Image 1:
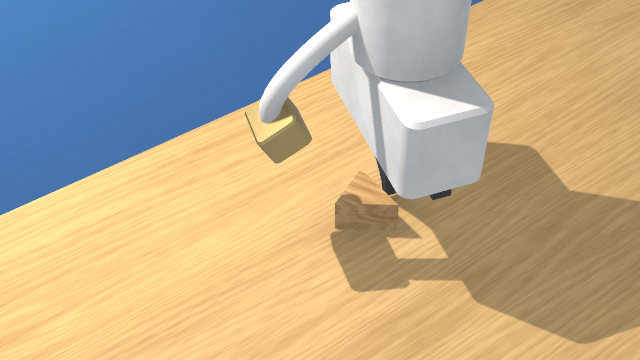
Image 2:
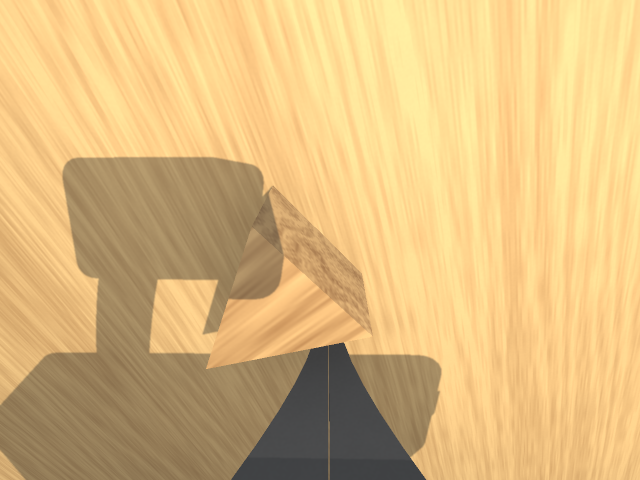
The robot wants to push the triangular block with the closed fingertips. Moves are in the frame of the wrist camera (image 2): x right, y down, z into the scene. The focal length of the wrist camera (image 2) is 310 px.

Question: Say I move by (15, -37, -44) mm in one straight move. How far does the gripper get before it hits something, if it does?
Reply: About 10 mm

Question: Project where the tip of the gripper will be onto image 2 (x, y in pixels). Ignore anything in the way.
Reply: (415, 226)

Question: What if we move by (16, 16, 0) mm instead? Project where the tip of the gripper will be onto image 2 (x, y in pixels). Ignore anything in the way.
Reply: (376, 391)
